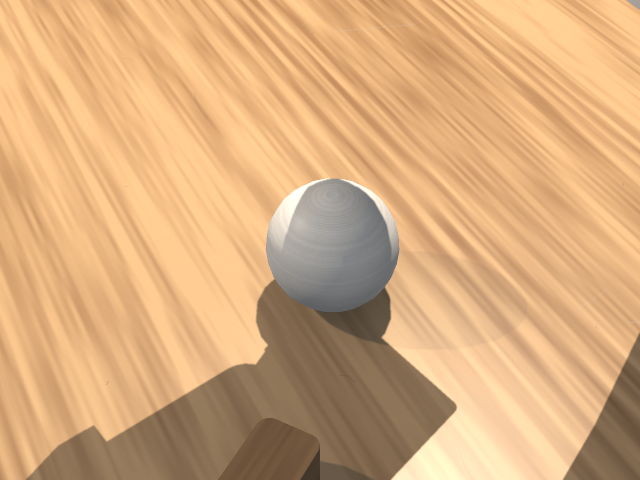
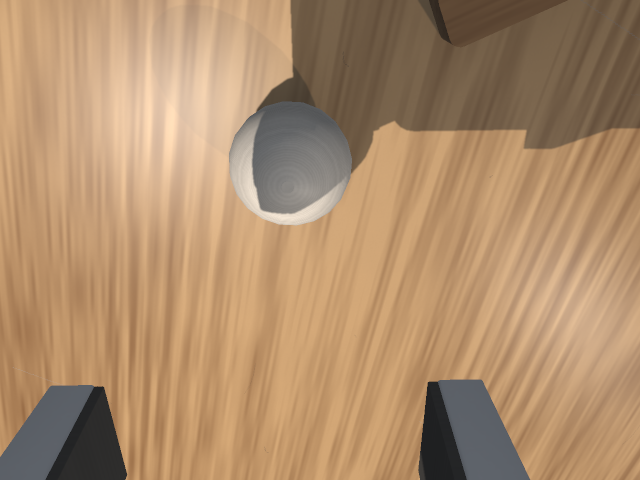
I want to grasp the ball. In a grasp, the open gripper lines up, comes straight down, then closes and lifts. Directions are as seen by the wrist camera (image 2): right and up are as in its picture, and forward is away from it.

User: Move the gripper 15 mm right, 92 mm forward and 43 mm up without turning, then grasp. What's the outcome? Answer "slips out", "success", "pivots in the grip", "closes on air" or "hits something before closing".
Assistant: hits something before closing
